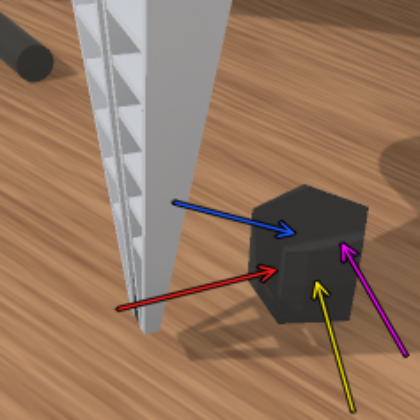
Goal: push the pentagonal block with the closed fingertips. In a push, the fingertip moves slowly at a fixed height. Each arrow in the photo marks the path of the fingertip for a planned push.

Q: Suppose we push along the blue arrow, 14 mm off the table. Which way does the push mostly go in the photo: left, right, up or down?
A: right

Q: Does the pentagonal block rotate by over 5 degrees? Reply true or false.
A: true
